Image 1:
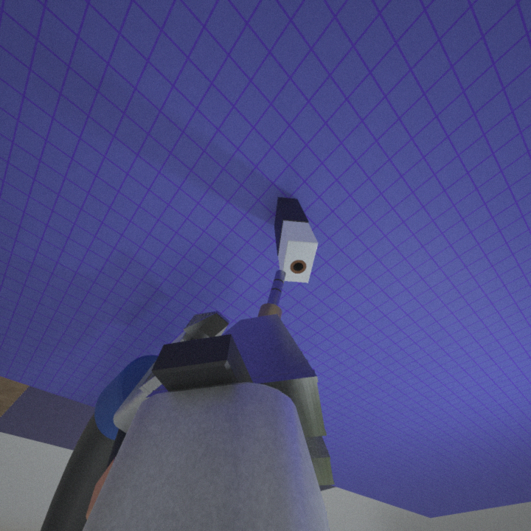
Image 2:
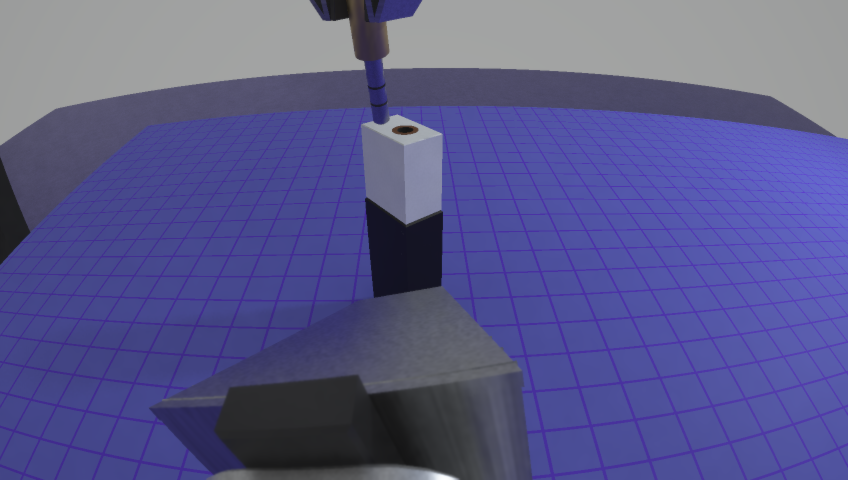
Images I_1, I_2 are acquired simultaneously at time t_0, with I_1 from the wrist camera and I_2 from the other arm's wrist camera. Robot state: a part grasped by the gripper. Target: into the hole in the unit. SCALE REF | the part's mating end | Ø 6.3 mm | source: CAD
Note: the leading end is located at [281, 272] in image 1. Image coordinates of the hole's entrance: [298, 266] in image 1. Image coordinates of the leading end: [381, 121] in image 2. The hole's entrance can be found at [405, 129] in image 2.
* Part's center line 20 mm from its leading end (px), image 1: [274, 296]
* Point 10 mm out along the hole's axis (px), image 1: [300, 275]
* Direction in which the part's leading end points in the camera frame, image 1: [0.24, -0.66, 0.71]
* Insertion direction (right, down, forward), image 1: [0.00, -0.54, 0.84]
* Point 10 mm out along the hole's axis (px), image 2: [404, 106]
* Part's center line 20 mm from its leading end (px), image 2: [375, 77]
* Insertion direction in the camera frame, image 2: [0.01, 0.82, 0.57]
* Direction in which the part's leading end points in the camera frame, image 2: [0.05, 0.62, 0.78]
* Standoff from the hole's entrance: 6.8 mm
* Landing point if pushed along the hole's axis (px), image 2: [382, 137]
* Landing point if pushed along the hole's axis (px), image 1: [280, 266]
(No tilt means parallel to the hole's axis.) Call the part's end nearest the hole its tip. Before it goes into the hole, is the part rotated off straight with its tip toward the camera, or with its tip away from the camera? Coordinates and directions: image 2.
It's rotated with its tip away from the camera.
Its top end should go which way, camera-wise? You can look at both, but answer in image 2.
Away from the camera.
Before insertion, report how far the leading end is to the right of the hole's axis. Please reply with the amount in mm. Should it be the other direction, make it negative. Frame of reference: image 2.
-9.0
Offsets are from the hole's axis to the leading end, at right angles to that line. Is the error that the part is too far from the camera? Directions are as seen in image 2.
No
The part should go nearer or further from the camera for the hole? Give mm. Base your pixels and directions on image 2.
Further, 7.5 mm.
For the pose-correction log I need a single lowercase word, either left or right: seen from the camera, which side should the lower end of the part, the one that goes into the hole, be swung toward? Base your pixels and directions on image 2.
left
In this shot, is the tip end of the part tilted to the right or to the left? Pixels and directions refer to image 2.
It's tilted to the right.
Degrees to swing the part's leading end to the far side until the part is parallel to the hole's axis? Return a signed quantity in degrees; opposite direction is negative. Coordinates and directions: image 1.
7
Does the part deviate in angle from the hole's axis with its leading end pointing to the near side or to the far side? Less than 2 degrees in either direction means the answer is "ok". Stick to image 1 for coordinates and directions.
Near side
